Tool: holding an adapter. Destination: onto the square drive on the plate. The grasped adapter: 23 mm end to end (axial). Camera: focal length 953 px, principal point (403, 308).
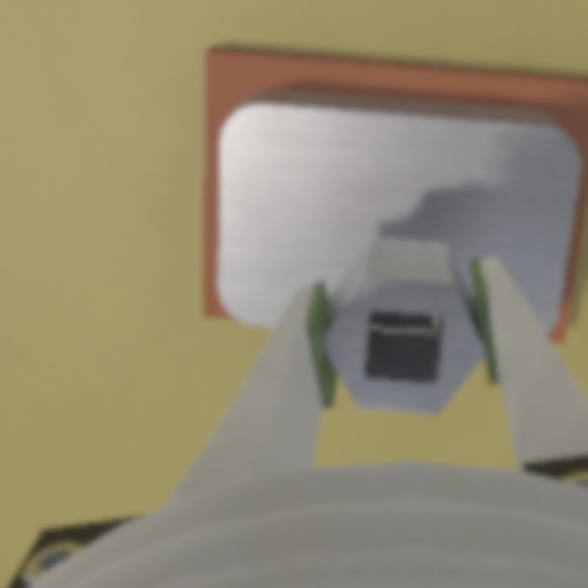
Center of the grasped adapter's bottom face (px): (403, 300)
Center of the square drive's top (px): (403, 300)
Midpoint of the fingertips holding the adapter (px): (403, 309)
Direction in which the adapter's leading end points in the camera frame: [0.00, -0.37, 0.93]
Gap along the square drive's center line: 0 mm
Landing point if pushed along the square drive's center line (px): (403, 300)
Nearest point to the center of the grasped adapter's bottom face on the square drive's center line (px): (403, 300)

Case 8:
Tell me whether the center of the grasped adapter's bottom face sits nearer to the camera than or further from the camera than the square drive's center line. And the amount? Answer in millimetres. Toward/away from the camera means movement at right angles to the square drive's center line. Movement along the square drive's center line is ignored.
0 mm

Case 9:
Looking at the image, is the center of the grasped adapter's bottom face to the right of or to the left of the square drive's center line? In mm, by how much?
0 mm
